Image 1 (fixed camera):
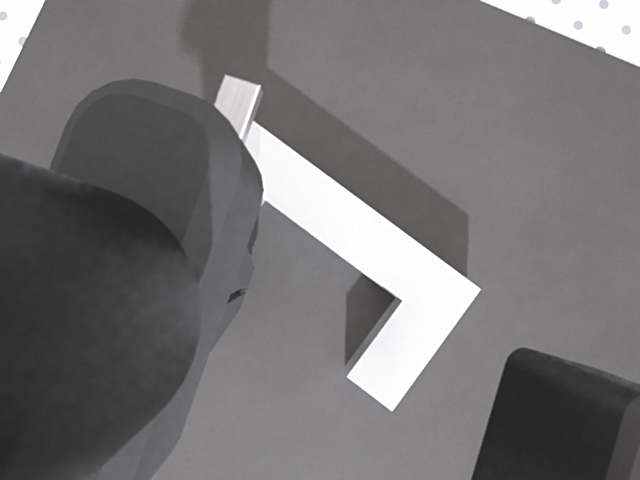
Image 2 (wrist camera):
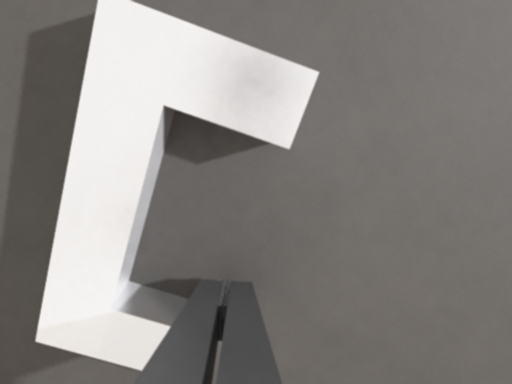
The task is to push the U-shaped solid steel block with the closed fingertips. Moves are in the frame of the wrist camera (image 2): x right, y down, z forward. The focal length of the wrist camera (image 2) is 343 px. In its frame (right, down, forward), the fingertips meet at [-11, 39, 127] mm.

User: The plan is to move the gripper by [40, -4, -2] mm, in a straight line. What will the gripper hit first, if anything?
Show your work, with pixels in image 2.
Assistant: Path of the gripper's tip: [226, 296] to [337, 287]
Height above the table: 7 mm to 7 mm
Nothing is in the way.
Answer: Nothing
